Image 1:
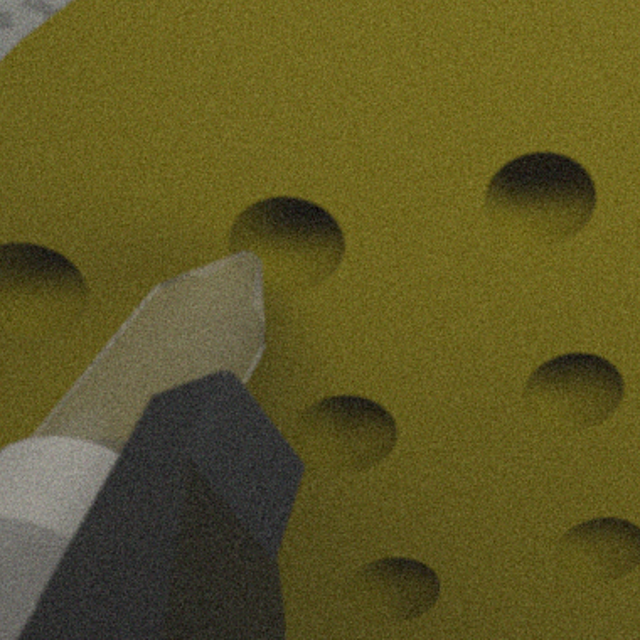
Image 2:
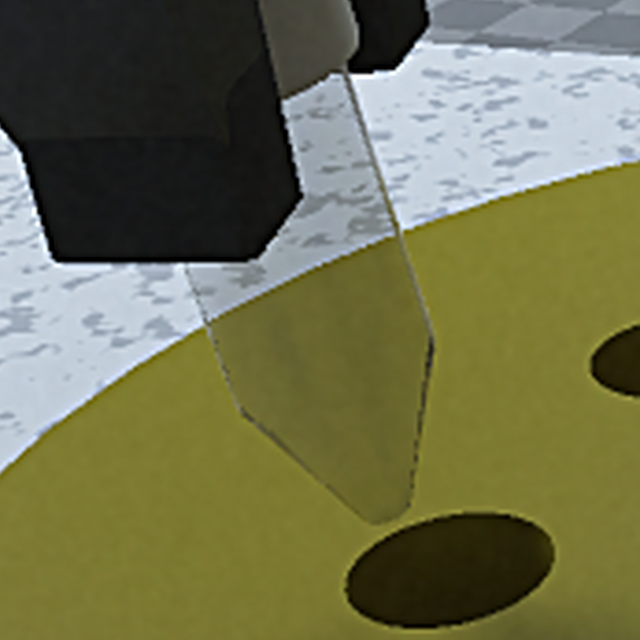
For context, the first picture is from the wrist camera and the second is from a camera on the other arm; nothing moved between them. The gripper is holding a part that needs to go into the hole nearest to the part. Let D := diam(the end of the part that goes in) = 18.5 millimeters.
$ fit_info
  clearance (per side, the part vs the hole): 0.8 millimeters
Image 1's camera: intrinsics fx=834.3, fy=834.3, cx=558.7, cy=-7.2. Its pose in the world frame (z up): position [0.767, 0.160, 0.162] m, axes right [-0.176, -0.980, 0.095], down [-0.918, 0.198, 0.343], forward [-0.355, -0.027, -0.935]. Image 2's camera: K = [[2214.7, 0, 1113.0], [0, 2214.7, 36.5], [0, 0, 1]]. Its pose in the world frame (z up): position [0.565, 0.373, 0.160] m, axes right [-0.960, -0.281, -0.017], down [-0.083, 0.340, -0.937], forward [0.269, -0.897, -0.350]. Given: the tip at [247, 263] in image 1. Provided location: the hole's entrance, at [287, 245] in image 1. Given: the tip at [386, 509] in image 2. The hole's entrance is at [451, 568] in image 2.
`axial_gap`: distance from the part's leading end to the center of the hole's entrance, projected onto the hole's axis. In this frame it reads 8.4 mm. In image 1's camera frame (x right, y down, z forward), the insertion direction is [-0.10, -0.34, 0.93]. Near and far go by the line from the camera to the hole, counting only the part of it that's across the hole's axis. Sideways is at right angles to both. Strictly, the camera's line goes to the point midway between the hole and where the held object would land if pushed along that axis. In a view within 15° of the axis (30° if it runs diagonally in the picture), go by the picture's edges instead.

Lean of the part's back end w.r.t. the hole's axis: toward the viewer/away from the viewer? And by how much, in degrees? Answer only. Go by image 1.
toward, 0.9 deg

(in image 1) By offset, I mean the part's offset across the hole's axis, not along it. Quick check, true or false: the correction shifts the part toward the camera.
False

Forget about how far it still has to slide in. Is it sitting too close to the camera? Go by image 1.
Yes

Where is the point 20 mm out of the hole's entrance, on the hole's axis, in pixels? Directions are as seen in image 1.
[259, 326]

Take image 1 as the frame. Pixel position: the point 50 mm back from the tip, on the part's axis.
[62, 535]

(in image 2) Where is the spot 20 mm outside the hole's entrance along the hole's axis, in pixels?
[425, 390]

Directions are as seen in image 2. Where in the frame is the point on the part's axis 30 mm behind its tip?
[292, 245]

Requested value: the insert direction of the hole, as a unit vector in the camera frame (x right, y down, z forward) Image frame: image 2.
[0.02, 0.94, 0.35]

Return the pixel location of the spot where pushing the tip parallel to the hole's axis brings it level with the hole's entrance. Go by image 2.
[397, 583]

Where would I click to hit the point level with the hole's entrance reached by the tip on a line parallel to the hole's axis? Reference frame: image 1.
[260, 232]
